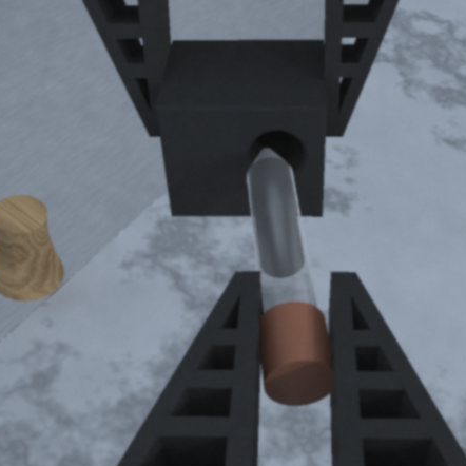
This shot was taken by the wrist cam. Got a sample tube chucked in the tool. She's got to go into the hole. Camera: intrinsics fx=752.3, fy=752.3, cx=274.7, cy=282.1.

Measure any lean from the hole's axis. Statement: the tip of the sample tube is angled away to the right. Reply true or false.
false
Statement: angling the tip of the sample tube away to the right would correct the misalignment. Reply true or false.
true
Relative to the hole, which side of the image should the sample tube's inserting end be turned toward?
Right
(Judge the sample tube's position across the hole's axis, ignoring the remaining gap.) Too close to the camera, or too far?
Too close.
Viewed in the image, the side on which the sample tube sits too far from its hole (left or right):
Left
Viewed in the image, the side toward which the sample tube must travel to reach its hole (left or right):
Right
